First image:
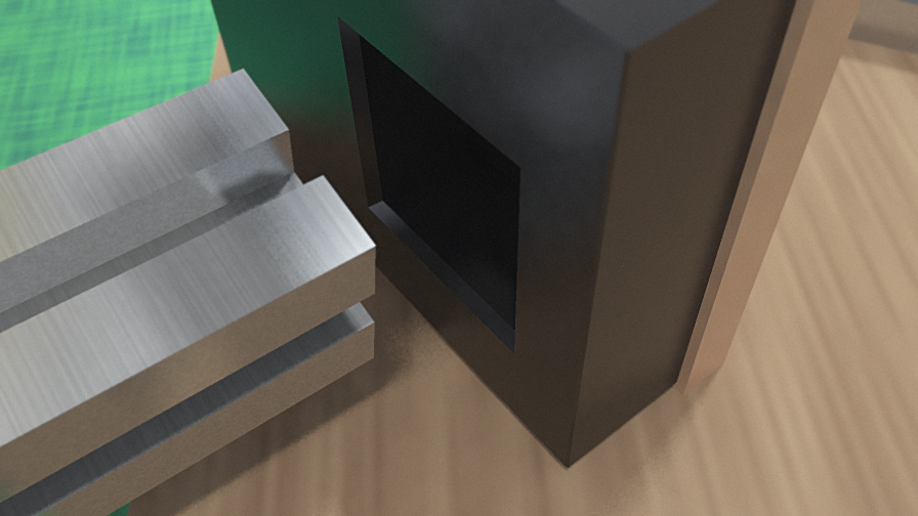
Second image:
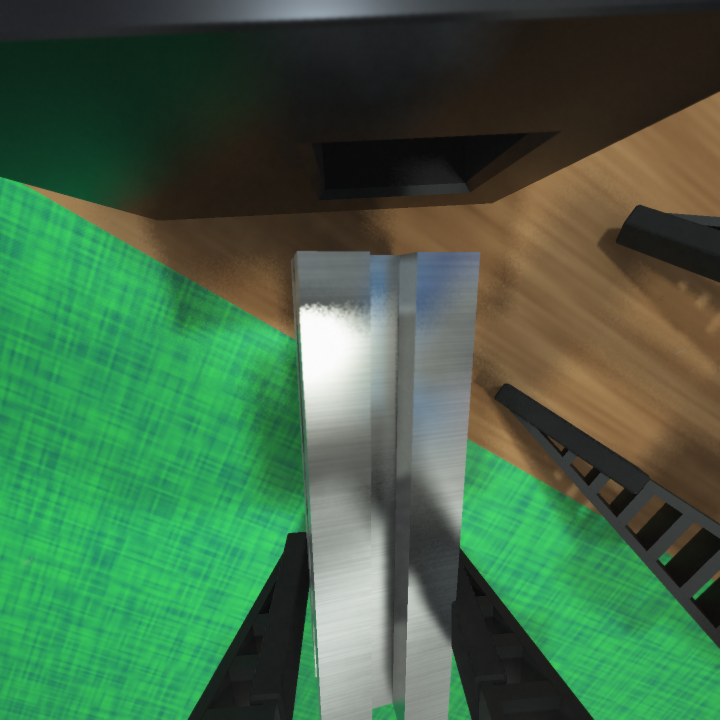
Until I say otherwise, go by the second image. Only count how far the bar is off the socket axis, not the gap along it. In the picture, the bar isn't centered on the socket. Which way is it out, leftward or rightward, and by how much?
Leftward, 7.5 mm
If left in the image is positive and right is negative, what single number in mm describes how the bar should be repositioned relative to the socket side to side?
-7.5 mm
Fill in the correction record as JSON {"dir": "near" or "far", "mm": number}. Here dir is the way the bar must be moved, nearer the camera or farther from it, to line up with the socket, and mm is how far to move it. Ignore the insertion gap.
{"dir": "near", "mm": 1.6}
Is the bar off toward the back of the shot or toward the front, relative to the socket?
Toward the back
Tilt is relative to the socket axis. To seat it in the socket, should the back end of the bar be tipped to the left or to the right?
right
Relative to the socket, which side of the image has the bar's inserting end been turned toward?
Right
